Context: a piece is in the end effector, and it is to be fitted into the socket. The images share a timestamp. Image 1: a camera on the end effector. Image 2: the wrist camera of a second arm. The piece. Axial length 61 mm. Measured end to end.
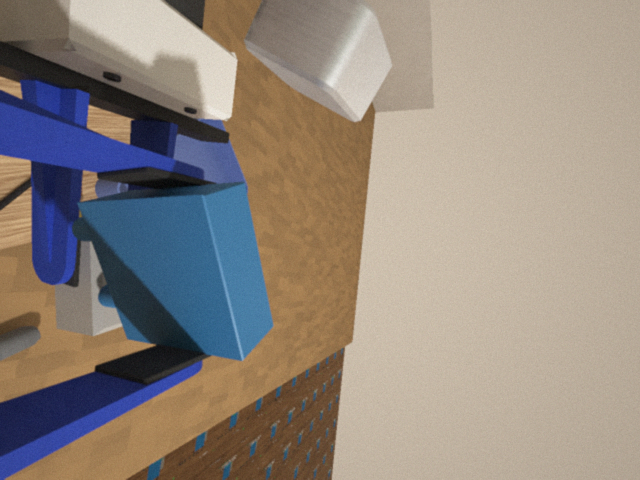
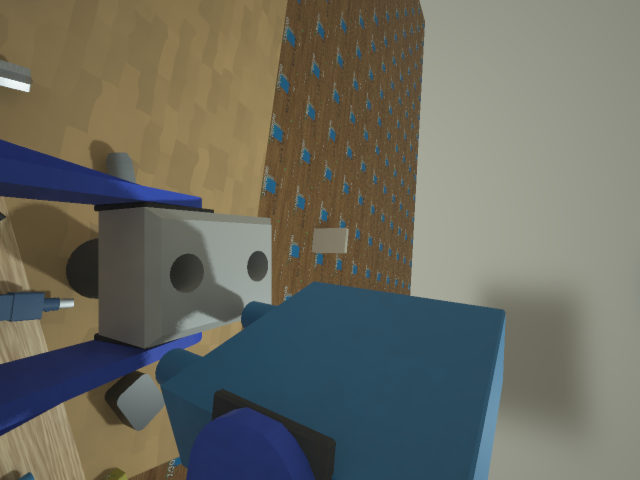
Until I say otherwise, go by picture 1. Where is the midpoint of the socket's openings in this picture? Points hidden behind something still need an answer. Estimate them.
(135,272)

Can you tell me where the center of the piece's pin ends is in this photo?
(96,263)

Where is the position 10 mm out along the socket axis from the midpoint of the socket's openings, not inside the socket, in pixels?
(154,273)

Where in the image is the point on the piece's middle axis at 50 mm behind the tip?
(211,269)

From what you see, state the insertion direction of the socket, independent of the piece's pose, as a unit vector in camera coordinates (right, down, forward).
[-0.94, -0.04, 0.35]

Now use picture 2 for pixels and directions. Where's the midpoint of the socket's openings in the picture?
(227,269)

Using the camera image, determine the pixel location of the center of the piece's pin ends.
(215,337)

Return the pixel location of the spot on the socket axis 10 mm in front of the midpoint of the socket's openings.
(255,271)

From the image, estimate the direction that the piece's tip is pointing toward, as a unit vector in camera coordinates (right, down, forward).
[-0.83, -0.05, 0.55]

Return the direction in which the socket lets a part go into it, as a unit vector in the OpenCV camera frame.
[-0.85, 0.00, 0.52]

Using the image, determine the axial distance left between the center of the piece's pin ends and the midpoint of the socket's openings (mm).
2 mm

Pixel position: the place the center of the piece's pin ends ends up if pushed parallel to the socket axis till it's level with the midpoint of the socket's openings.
(209,336)

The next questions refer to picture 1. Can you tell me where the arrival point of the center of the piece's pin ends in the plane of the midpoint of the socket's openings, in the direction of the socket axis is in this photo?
(92,262)

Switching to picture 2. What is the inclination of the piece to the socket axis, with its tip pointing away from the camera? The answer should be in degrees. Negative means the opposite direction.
+1

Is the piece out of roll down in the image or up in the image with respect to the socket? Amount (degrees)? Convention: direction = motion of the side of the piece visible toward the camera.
down, 16°

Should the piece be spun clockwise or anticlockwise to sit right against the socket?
clockwise

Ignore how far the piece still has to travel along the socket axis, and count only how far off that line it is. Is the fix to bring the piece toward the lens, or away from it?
Away from the lens, 1 mm.

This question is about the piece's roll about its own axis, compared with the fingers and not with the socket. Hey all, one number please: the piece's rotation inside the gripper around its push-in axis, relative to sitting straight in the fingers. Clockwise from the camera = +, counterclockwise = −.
-20°

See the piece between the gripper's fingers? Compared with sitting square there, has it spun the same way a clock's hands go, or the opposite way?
It has spun the opposite way to a clock's hands, by 20°.

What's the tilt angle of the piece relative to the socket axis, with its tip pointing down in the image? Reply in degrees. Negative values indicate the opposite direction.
-3
